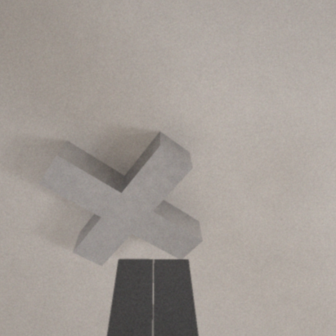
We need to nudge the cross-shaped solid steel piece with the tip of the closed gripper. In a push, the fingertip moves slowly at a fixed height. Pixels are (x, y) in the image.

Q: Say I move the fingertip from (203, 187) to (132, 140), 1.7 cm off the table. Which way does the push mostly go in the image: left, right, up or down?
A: left

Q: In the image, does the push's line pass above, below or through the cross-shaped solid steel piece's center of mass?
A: Above it

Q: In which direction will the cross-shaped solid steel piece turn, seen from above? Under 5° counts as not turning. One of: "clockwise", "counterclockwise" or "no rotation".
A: counterclockwise
